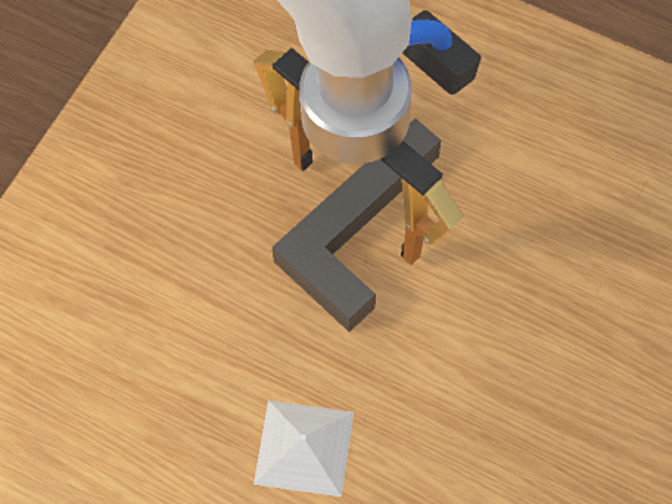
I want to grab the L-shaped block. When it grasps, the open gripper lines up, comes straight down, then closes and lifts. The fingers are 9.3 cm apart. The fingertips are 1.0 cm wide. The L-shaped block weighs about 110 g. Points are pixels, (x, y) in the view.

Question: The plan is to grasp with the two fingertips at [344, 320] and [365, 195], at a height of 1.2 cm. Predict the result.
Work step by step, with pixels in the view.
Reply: Way in: a finger hits the L-shaped block at [359, 184].
Answer: A finger hits the L-shaped block on the way in.
